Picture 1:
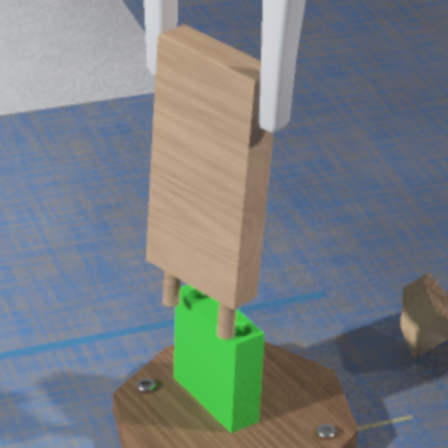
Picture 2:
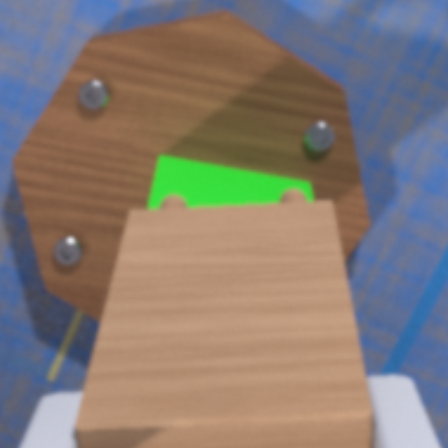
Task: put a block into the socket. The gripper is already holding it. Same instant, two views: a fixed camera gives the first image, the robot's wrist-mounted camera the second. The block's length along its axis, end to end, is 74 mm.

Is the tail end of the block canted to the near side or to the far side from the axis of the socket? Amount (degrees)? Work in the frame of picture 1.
Far side, 1°
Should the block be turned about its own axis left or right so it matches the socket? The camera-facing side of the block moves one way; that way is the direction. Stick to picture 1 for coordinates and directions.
Left
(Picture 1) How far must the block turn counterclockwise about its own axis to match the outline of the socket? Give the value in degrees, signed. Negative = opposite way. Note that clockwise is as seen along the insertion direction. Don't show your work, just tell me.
-14
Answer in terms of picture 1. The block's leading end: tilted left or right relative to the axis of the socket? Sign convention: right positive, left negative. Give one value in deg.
-2
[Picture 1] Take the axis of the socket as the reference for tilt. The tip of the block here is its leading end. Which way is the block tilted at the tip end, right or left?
Left
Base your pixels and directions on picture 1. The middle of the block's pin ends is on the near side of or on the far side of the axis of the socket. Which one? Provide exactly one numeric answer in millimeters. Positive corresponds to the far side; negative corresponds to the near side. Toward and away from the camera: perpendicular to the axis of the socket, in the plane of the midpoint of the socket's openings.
-4.6
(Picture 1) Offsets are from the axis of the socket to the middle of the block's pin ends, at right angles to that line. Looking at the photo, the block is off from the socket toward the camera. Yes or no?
Yes
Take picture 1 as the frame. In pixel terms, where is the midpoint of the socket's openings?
(219, 310)
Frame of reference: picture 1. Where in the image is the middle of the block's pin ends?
(197, 320)
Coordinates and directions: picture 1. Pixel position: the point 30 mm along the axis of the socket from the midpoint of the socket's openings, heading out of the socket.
(223, 210)
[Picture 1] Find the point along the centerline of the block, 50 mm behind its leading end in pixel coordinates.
(211, 144)
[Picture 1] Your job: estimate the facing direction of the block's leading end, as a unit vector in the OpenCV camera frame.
[-0.09, 0.79, 0.61]
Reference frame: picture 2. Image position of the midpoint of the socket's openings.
(229, 245)
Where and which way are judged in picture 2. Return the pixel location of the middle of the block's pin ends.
(233, 203)
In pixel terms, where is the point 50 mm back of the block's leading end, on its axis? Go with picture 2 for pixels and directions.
(229, 349)
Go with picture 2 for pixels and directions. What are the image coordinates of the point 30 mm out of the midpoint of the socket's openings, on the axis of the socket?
(228, 320)
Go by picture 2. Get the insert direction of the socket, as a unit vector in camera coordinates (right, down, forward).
[-0.01, -0.26, 0.97]
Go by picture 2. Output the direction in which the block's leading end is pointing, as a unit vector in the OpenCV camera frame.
[0.00, -0.30, 0.95]
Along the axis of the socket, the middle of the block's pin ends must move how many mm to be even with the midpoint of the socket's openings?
0.3 mm
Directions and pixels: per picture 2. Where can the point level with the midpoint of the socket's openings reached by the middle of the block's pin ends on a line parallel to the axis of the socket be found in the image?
(233, 202)
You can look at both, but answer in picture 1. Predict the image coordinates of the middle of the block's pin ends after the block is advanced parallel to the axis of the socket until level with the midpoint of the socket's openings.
(197, 321)
